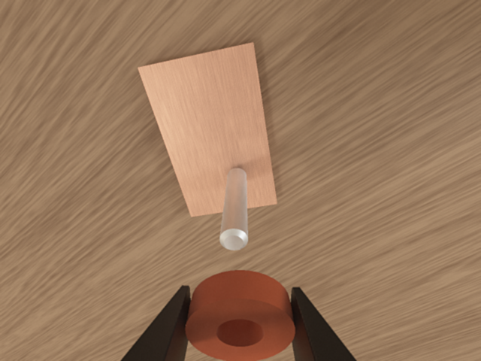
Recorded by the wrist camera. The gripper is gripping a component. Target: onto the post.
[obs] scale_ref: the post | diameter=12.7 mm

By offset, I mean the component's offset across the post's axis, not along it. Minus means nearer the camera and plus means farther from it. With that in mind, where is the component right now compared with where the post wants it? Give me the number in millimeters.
+5.9 mm

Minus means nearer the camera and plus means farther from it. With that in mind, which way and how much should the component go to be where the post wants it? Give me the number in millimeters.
-5.9 mm

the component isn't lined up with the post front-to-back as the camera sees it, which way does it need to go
forward, toward the camera

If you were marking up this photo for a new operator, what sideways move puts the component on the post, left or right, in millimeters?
Left, 3.5 mm

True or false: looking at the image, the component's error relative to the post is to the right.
True

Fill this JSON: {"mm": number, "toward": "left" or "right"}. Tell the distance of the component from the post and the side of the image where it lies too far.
{"mm": 3.5, "toward": "right"}
